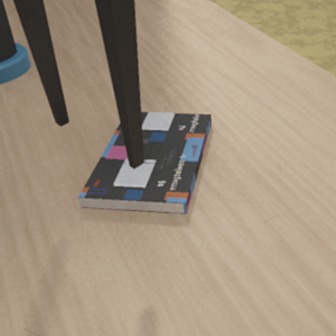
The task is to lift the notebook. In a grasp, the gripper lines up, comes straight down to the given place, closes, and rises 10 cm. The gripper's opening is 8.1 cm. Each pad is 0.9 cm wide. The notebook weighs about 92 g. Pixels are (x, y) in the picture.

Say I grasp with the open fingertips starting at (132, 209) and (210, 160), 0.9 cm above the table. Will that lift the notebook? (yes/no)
no
